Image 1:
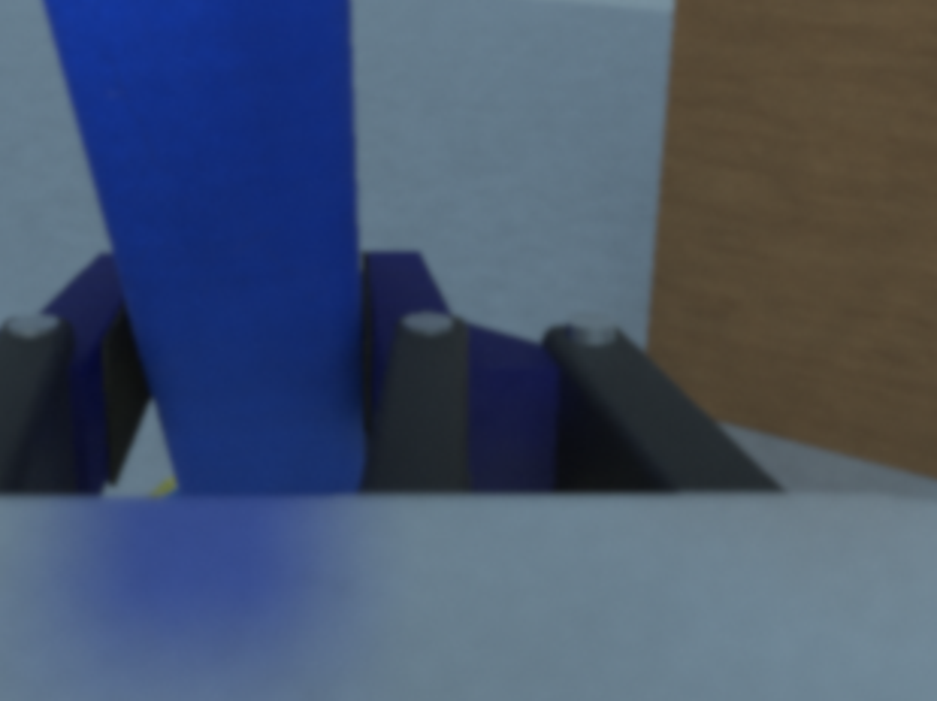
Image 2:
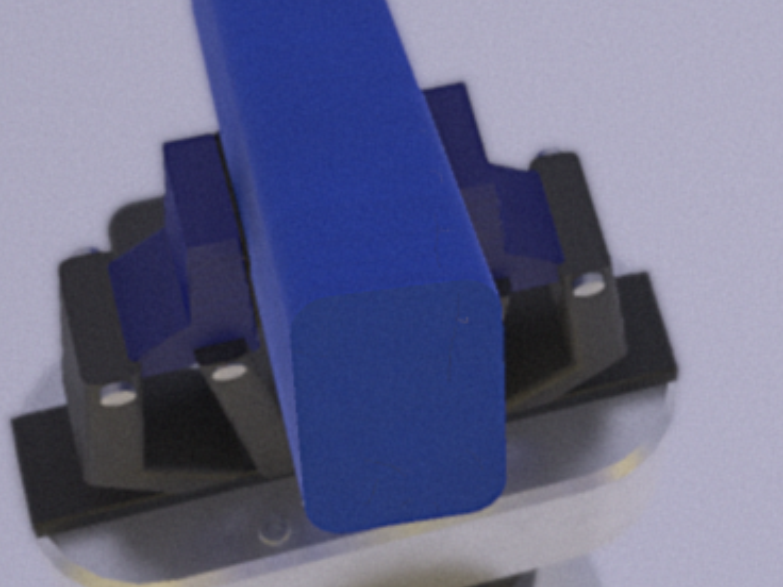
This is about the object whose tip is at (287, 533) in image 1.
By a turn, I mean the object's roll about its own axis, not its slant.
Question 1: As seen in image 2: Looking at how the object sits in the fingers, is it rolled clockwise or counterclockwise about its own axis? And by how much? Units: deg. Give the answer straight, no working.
clockwise, 6 deg

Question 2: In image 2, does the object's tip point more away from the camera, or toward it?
toward

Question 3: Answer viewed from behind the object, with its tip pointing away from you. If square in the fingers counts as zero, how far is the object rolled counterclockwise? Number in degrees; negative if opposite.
6

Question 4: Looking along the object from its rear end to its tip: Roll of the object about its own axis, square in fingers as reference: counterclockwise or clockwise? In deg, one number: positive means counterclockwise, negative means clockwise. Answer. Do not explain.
6
